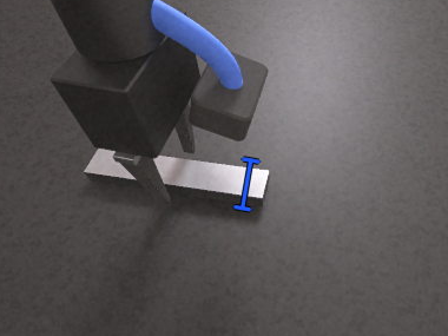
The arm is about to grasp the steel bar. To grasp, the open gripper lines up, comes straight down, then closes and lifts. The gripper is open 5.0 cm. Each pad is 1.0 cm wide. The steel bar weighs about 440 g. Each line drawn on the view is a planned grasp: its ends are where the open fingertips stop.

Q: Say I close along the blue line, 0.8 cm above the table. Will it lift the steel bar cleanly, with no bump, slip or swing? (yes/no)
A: no
